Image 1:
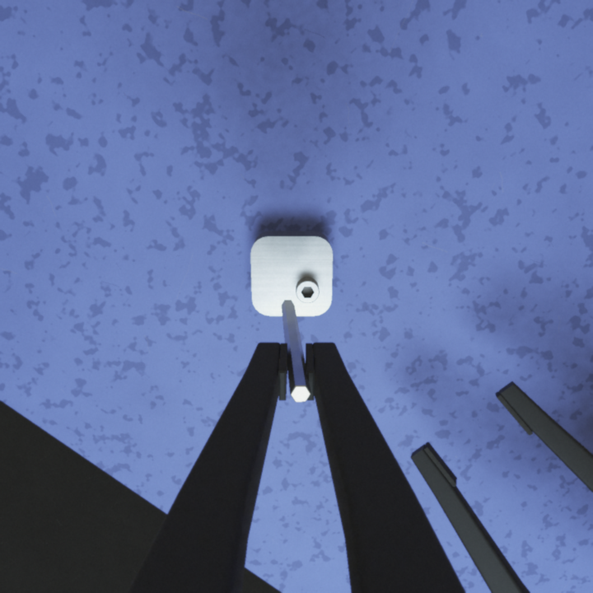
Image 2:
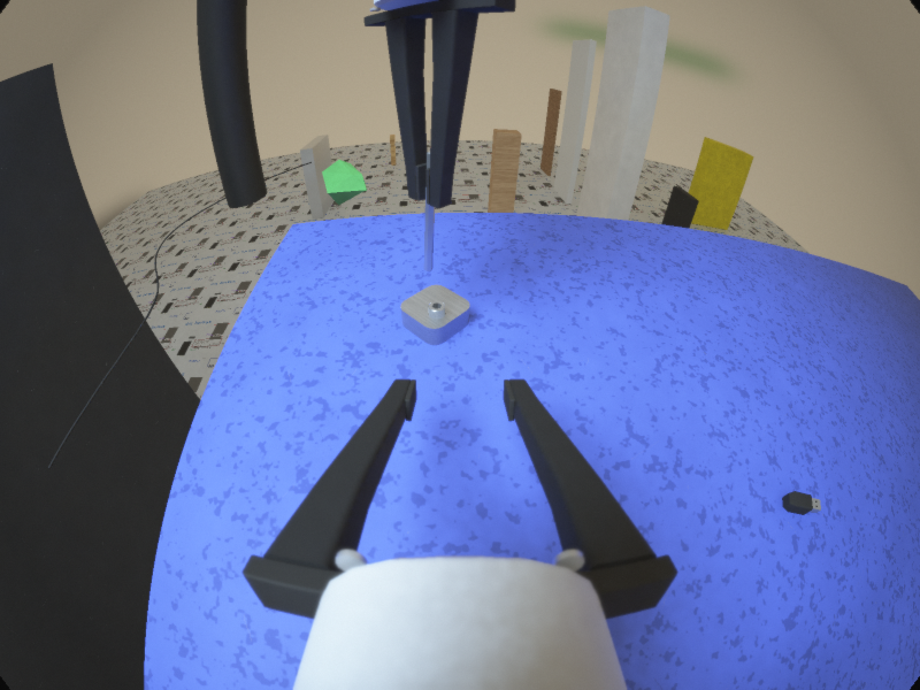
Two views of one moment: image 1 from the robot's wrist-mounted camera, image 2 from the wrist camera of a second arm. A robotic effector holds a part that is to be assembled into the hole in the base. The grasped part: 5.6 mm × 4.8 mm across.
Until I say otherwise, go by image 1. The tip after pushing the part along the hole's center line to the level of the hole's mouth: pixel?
(288, 288)
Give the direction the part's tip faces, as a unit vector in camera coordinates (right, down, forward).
[-0.06, -0.30, 0.95]
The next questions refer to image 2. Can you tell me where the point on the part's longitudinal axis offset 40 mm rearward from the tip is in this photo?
(429, 212)
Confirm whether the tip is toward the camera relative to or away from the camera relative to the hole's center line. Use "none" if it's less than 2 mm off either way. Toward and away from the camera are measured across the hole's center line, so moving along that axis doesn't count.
away
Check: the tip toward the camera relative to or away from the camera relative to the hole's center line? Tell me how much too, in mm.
away, 7.6 mm
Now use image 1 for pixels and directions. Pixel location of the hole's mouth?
(307, 292)
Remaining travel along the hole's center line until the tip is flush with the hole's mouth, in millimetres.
23.4 mm
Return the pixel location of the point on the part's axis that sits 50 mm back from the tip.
(294, 354)
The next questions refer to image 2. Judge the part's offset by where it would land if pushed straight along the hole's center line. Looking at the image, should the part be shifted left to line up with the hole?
No
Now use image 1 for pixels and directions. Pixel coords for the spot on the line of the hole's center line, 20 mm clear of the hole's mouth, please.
(308, 306)
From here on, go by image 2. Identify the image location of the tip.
(428, 269)
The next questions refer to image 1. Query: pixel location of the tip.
(287, 304)
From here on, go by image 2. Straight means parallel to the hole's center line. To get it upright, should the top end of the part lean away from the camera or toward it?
away
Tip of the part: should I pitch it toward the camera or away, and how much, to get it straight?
Toward, 2°
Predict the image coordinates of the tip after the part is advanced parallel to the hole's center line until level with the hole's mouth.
(429, 298)
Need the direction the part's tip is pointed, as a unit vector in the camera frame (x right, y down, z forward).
[-0.08, 0.67, 0.74]
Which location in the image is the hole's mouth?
(436, 305)
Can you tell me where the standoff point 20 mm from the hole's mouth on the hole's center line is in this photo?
(436, 280)
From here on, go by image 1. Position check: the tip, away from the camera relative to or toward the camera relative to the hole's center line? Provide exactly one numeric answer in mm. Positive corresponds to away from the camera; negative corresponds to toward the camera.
-1.8
